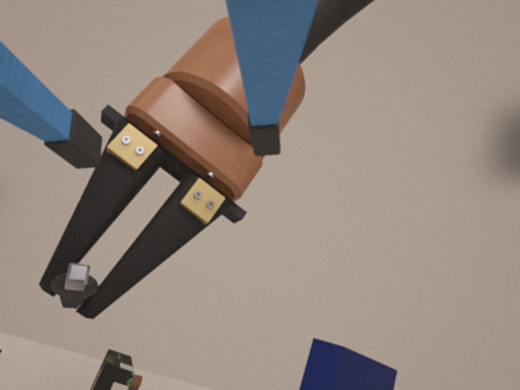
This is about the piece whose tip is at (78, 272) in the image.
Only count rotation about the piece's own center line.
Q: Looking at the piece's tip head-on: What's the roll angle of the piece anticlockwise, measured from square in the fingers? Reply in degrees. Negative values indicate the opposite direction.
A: 28
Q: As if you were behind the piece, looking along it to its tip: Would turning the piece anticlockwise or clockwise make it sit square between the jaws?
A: anticlockwise
